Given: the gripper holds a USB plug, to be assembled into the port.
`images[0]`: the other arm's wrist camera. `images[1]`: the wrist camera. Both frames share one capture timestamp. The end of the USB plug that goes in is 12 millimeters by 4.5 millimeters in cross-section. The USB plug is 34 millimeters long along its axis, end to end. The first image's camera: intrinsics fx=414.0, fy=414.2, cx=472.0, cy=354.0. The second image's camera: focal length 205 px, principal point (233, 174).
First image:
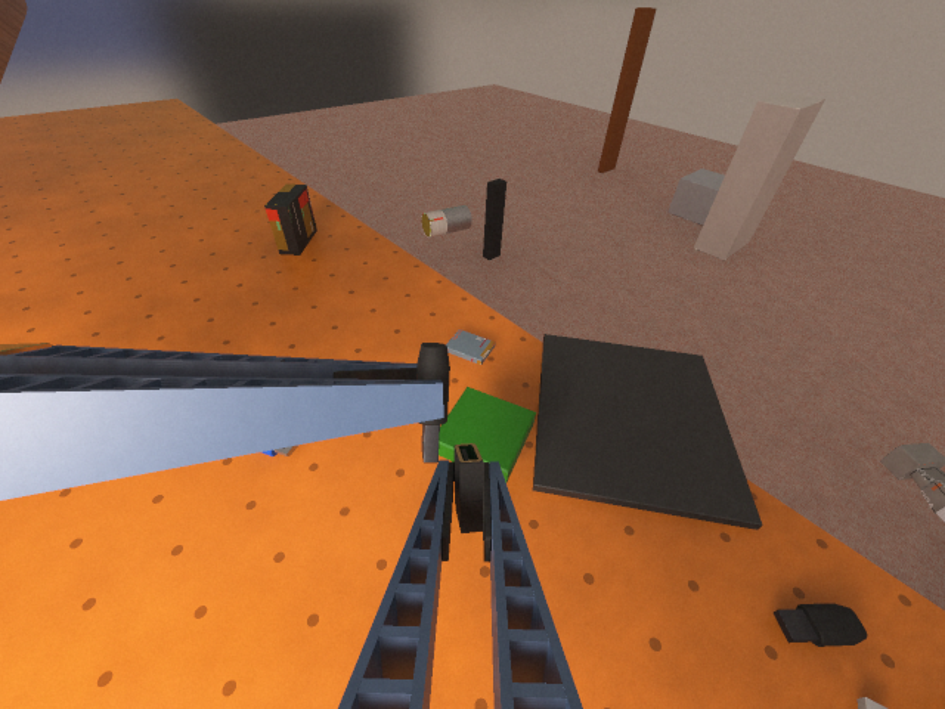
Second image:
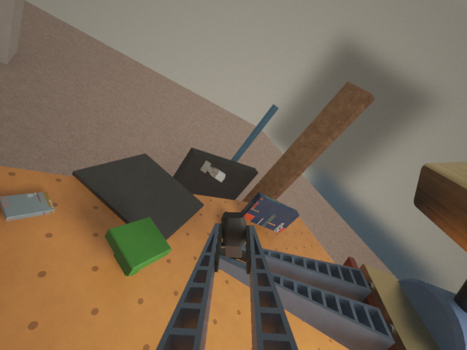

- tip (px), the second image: (233, 255)
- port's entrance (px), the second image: (227, 244)
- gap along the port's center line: 0.23 cm
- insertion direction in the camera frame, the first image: [0.02, 0.99, 0.17]
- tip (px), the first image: (429, 455)
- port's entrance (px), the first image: (468, 452)
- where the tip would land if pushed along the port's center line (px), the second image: (233, 257)
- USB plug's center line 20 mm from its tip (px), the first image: (432, 392)
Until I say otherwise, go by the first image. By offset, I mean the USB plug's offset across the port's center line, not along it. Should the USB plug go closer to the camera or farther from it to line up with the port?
Farther
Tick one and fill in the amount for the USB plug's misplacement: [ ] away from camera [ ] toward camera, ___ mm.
Toward camera, 6.2 mm
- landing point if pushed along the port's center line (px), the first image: (429, 462)
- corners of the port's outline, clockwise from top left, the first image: (458, 445), (472, 444), (478, 459), (463, 461)
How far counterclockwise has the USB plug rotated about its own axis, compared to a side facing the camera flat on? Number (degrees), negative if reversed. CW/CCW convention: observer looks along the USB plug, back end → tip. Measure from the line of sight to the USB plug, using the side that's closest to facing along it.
+4.4
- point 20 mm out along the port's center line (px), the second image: (228, 224)
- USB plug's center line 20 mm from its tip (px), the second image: (234, 232)
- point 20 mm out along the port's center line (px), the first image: (467, 393)
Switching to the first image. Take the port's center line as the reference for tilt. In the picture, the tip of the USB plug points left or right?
left
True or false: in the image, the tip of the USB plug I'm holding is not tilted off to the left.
False
